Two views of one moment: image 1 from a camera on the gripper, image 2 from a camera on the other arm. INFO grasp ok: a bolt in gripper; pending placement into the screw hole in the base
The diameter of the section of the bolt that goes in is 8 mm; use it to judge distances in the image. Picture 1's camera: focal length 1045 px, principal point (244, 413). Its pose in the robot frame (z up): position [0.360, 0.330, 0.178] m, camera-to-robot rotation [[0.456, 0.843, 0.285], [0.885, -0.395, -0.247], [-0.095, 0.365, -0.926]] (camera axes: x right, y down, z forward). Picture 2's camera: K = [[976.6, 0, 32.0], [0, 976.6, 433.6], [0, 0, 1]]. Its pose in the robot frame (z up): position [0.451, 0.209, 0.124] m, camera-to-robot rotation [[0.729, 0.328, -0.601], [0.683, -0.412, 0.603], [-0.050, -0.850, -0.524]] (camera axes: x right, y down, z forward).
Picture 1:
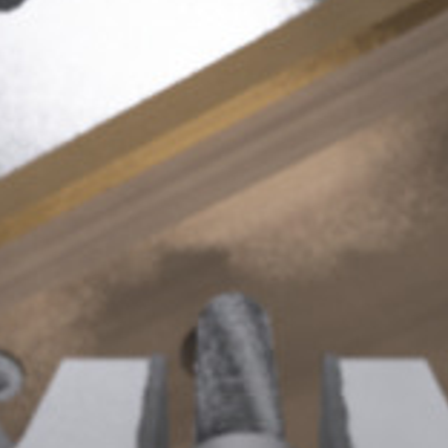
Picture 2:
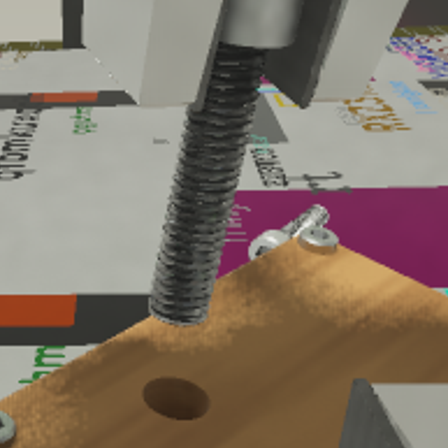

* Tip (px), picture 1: (233, 326)
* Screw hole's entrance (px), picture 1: (216, 354)
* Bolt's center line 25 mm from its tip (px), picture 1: (239, 441)
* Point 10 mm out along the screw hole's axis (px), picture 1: (215, 399)
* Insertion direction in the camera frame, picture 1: [-0.01, -0.54, 0.84]
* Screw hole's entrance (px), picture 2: (176, 398)
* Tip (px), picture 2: (176, 312)
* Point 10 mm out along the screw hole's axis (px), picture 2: (193, 334)
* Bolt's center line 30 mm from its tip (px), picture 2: (227, 76)
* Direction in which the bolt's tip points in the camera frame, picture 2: [-0.11, 0.81, 0.58]
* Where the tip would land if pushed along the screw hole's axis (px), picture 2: (165, 360)
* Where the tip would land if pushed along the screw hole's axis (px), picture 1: (233, 294)

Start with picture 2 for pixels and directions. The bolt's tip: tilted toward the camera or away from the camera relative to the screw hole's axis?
Toward

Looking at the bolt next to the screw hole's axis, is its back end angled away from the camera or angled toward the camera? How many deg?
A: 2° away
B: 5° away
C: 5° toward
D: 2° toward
B

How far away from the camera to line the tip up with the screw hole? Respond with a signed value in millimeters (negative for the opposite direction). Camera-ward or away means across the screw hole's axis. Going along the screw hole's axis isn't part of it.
-7.7

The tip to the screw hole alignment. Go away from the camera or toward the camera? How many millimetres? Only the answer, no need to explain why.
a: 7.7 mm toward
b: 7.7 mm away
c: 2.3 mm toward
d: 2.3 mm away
a

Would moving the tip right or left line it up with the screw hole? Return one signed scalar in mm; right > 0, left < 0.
2.6

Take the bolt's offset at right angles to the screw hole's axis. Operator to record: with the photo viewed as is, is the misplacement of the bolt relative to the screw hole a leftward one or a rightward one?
Leftward

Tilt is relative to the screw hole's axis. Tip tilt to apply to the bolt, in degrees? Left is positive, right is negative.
+2°

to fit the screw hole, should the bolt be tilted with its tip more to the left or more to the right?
left

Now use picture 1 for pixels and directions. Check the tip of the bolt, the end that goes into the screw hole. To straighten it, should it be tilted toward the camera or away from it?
Toward the camera
